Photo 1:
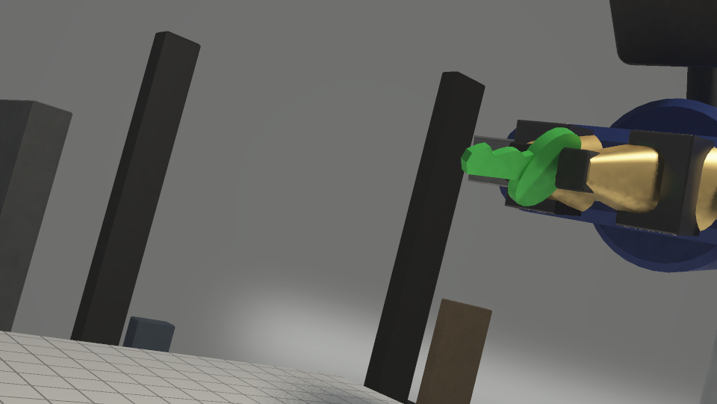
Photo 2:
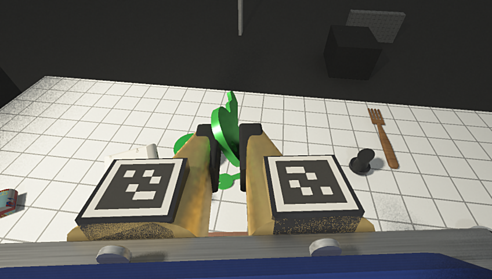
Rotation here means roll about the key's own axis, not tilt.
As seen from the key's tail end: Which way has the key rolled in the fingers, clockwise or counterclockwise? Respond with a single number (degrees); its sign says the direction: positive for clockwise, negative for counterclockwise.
-28
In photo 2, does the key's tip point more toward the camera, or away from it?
Away
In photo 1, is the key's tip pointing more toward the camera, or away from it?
Toward
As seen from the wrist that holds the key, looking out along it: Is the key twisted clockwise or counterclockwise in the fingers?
Counterclockwise
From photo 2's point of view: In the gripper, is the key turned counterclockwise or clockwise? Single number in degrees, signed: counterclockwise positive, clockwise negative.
28
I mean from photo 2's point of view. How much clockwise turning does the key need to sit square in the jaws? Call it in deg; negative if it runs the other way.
28
